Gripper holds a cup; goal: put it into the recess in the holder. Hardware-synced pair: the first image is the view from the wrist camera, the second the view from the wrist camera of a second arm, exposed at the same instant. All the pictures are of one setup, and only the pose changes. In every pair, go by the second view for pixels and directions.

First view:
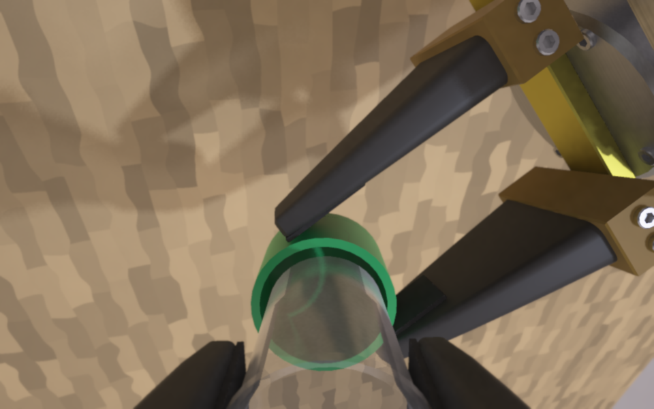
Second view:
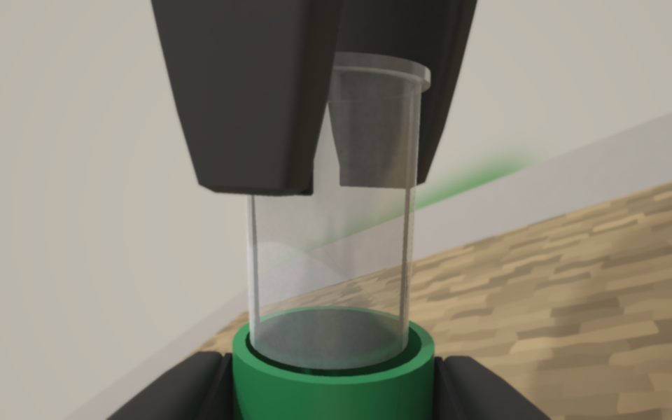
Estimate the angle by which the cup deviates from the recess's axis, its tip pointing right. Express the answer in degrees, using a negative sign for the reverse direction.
0
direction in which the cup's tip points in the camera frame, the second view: [-0.01, 0.99, 0.10]

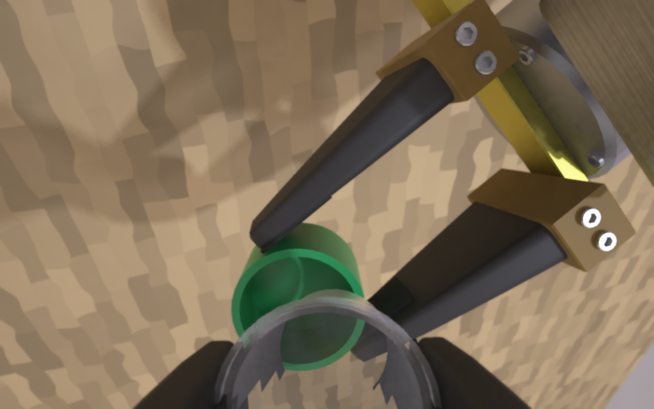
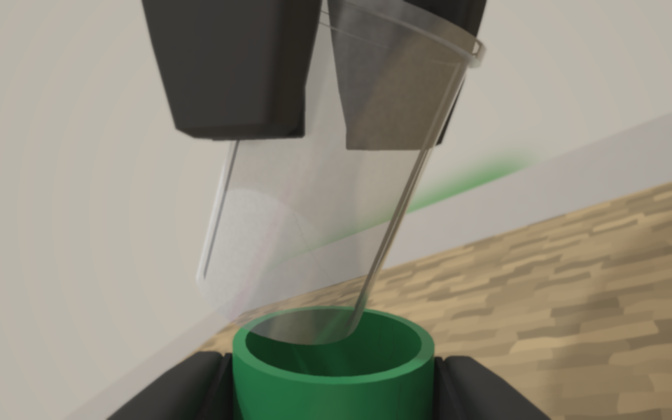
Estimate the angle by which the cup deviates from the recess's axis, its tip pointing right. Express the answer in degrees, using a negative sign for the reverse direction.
-17
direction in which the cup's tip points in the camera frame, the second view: [-0.32, 0.91, 0.28]

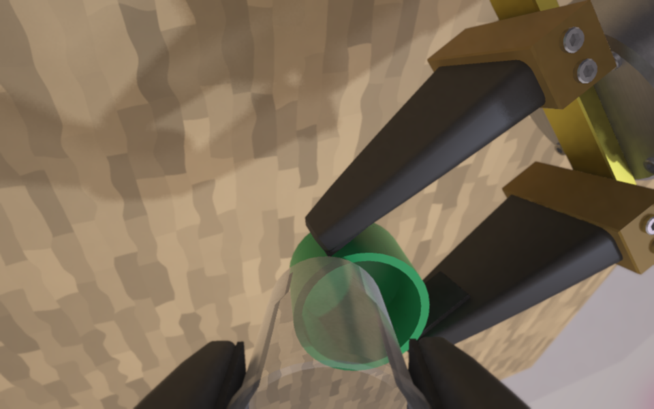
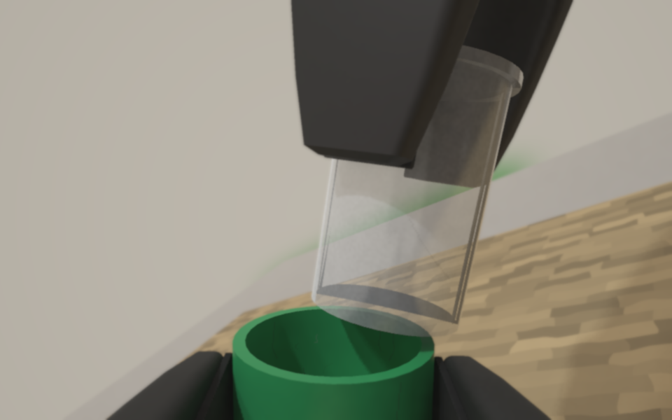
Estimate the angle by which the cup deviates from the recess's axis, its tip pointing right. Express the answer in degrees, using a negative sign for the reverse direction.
-9
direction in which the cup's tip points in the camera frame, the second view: [-0.17, 0.98, 0.07]

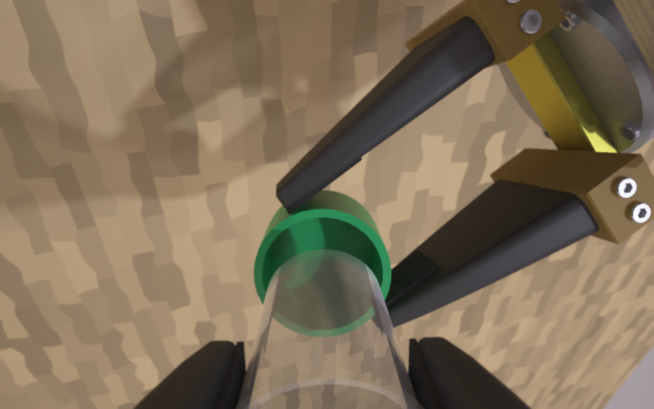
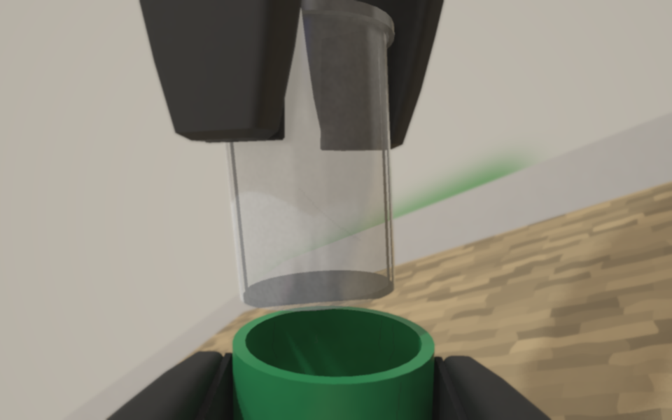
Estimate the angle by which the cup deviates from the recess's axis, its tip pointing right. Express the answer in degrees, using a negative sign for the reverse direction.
5
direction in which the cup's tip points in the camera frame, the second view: [0.07, 1.00, 0.06]

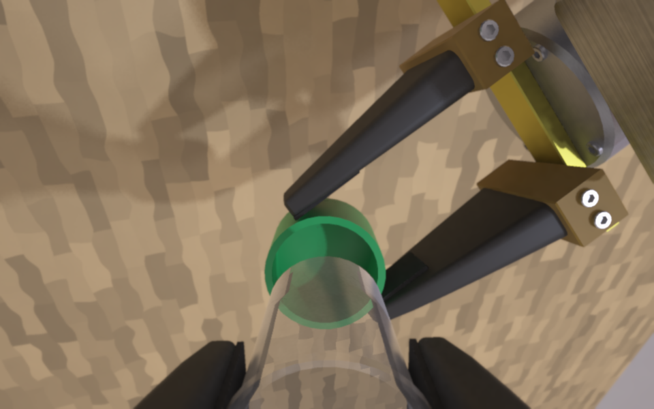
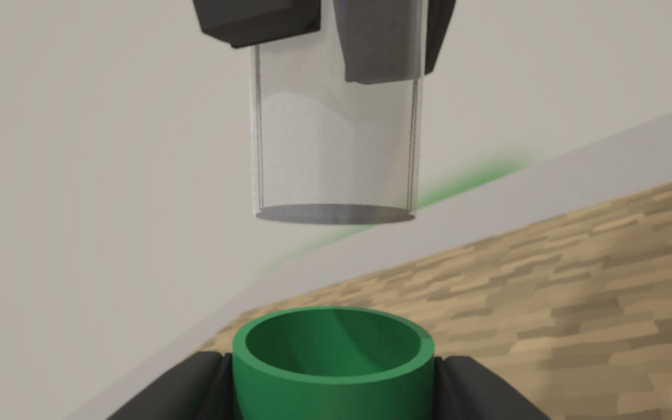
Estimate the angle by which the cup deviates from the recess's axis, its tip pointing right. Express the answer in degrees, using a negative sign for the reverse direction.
0
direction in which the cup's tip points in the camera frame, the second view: [-0.01, 0.99, 0.10]

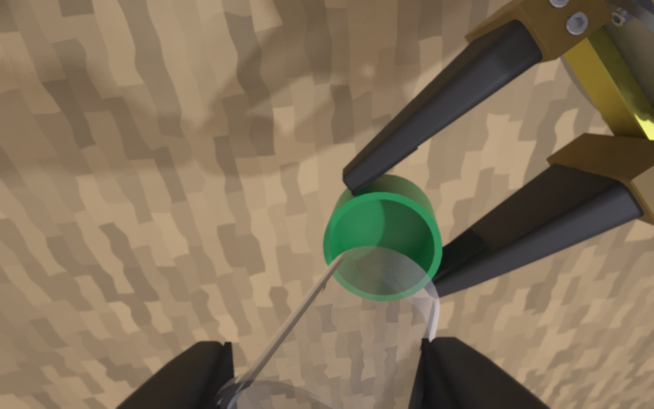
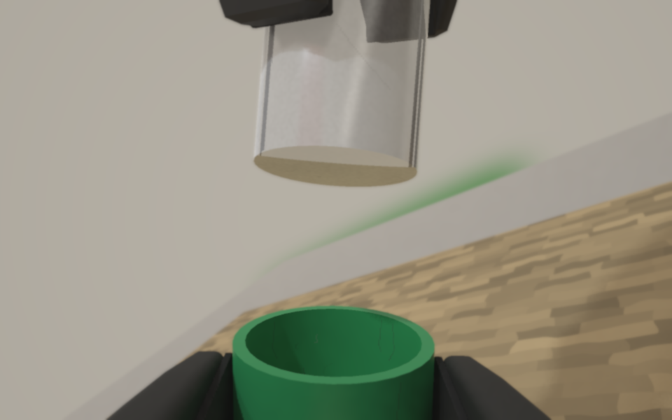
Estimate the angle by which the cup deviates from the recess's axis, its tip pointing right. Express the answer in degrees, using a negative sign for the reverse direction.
-4
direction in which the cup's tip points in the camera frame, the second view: [-0.08, 0.99, -0.13]
